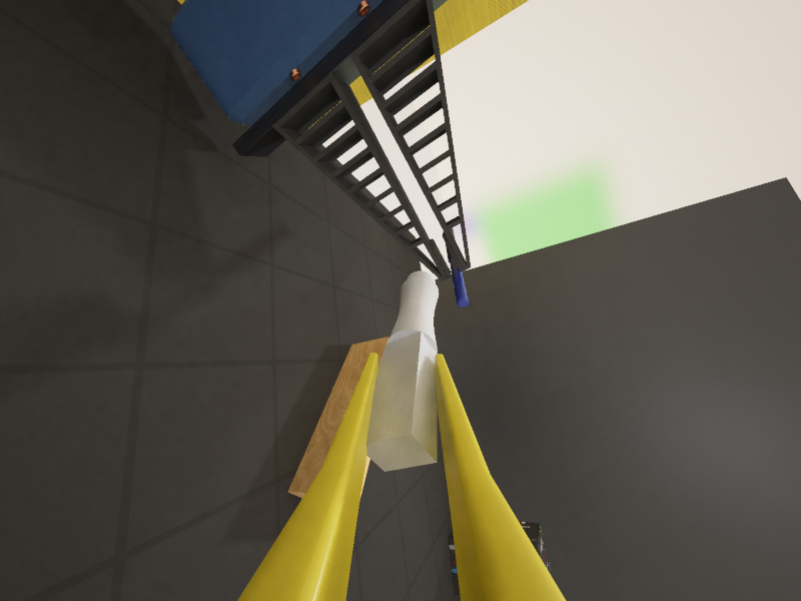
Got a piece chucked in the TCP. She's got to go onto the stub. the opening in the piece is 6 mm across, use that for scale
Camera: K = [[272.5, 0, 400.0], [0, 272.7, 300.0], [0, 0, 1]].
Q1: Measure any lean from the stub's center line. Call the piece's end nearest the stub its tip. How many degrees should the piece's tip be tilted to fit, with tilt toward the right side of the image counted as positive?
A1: -3.2°
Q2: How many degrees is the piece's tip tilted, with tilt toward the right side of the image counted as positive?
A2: 3.2°
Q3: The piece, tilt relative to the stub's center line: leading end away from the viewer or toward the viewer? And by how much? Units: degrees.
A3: Away, 4.0°
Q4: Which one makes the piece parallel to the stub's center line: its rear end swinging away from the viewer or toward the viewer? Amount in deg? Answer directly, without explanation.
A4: Away, 4.0°
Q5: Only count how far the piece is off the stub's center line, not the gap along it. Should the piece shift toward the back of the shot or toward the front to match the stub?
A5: Toward the back
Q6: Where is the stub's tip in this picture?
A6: (462, 304)
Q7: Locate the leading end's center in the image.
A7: (420, 283)
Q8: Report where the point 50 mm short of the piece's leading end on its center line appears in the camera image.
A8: (409, 365)
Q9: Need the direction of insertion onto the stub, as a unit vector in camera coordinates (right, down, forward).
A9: [0.06, -0.59, 0.81]
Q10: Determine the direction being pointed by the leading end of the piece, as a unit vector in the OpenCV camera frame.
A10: [0.13, -0.54, 0.83]
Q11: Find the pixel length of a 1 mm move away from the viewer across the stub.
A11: 1.7
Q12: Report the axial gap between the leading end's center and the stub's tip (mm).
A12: 1 mm
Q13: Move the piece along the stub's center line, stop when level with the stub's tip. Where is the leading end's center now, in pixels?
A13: (420, 282)
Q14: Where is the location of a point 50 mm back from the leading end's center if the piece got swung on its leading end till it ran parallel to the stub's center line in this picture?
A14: (420, 373)
